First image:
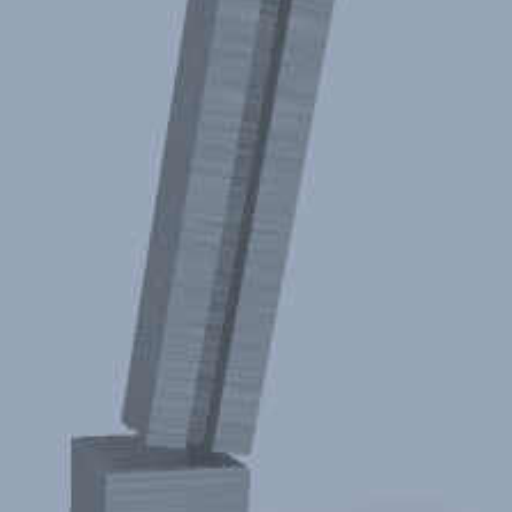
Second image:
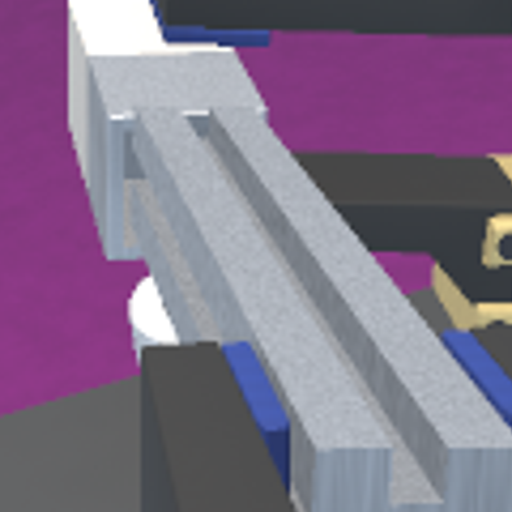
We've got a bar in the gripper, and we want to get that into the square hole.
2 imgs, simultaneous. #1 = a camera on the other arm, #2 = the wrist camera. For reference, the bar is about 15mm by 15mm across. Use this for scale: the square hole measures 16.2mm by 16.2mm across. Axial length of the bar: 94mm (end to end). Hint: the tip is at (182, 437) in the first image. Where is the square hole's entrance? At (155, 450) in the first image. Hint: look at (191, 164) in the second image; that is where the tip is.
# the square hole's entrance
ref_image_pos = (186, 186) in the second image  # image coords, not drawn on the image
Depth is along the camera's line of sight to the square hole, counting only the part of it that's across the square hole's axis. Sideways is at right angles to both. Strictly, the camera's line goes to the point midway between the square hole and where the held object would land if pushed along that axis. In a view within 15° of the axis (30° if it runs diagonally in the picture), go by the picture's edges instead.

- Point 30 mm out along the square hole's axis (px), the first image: (162, 241)
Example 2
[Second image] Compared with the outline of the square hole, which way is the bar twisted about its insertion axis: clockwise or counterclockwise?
It's twisted clockwise.
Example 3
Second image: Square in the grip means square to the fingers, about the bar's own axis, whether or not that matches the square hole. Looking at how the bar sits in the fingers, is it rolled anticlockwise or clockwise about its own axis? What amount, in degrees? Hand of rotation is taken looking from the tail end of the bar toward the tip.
3.1° clockwise
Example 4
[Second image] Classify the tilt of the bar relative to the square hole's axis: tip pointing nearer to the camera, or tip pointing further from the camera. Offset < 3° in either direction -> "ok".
Further
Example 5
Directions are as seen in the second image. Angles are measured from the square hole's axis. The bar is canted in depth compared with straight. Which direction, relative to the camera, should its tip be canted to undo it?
Toward the camera
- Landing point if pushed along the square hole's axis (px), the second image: (188, 157)
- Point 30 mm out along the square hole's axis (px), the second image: (234, 302)
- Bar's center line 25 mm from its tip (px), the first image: (211, 265)
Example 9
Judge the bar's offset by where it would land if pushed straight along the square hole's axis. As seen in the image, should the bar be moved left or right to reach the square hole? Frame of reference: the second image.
Left
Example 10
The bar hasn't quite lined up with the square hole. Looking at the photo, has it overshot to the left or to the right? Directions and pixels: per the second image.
It has overshot to the right.
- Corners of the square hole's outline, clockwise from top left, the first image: (87, 439), (189, 435), (230, 463), (116, 469)
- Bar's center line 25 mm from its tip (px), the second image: (228, 228)
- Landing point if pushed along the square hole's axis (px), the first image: (181, 450)
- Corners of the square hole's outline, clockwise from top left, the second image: (124, 130), (250, 124), (246, 240), (123, 246)
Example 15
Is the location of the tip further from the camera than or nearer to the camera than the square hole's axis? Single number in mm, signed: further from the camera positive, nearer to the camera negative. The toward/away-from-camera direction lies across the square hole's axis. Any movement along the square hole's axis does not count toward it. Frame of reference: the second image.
-4
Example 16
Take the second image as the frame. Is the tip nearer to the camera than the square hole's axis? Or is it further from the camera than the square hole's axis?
Nearer
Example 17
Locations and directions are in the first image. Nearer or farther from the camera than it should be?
farther
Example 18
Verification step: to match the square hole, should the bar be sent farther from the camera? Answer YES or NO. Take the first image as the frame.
NO
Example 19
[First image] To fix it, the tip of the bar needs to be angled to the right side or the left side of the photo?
It needs to be angled to the right side.
